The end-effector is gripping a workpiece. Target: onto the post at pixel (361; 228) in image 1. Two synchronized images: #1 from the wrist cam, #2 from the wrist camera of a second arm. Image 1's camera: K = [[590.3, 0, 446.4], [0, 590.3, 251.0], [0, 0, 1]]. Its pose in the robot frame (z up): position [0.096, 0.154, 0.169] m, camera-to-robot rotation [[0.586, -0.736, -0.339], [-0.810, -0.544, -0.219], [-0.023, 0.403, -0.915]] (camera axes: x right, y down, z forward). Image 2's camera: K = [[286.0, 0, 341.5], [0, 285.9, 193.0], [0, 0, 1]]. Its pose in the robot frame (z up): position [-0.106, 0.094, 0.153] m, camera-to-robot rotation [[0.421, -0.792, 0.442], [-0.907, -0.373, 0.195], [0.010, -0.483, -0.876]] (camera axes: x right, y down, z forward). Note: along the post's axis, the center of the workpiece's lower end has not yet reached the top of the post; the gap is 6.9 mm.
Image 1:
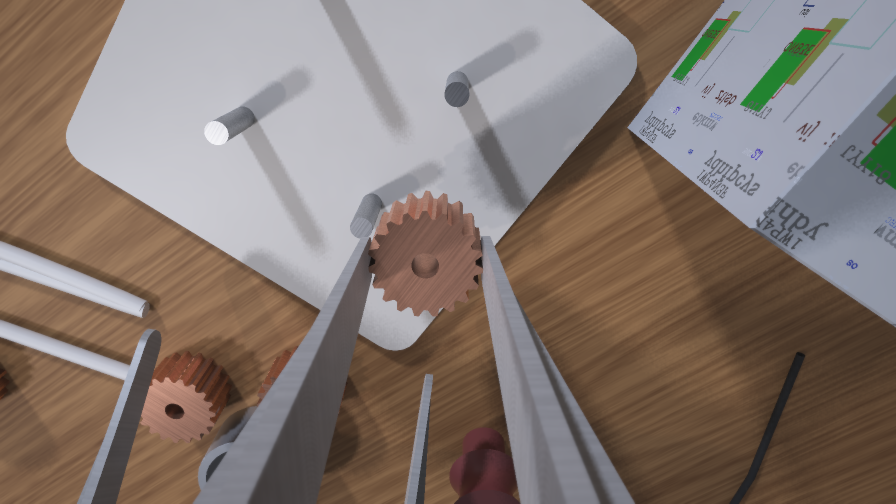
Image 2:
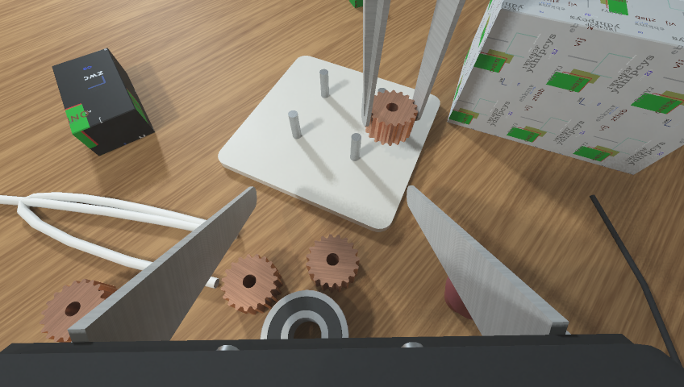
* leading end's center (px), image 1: (428, 241)
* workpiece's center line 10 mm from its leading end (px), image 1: (426, 253)
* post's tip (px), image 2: (356, 136)
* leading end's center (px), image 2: (387, 127)
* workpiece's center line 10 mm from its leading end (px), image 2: (390, 117)
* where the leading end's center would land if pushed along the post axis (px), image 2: (386, 134)
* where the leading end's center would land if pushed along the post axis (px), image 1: (429, 232)
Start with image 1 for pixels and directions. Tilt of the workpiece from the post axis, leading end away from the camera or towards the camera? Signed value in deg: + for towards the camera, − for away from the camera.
-1
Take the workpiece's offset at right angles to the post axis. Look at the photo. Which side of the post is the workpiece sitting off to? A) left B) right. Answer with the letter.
B
